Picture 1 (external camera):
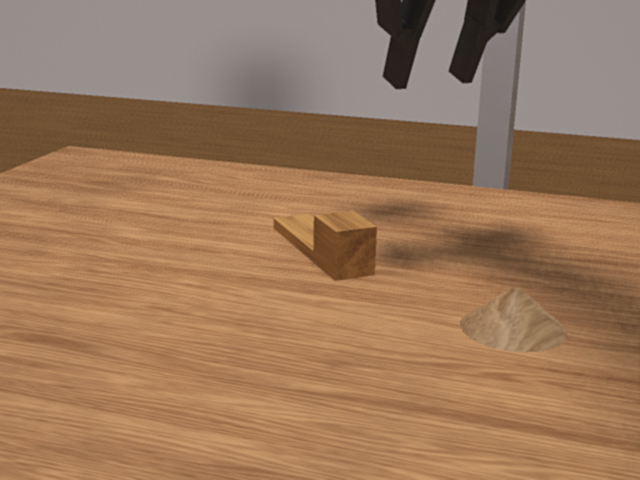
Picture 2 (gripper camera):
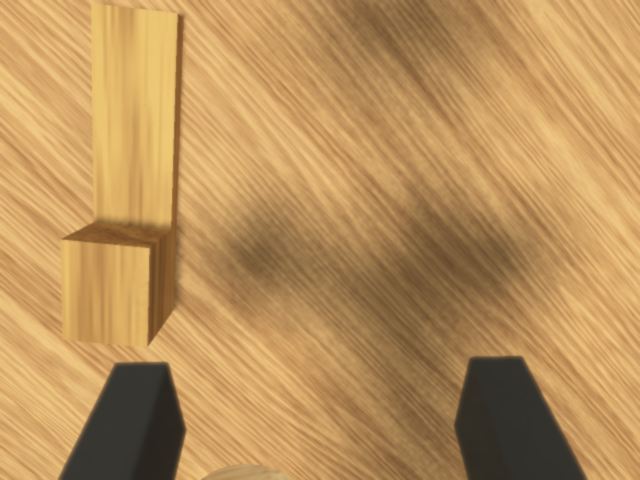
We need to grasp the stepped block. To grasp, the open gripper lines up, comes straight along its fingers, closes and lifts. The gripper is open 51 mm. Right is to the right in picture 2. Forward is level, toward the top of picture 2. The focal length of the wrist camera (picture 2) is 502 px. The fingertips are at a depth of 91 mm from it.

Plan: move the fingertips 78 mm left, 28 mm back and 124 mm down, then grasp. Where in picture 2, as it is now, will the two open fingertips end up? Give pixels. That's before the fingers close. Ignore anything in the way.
(78, 295) and (196, 293)

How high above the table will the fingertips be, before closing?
6 mm

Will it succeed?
Yes.

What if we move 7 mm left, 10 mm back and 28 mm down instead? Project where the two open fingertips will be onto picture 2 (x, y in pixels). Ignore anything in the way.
(184, 371) and (398, 368)

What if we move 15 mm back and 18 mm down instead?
(204, 414) and (433, 410)

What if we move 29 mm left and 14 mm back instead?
(30, 465) and (303, 460)
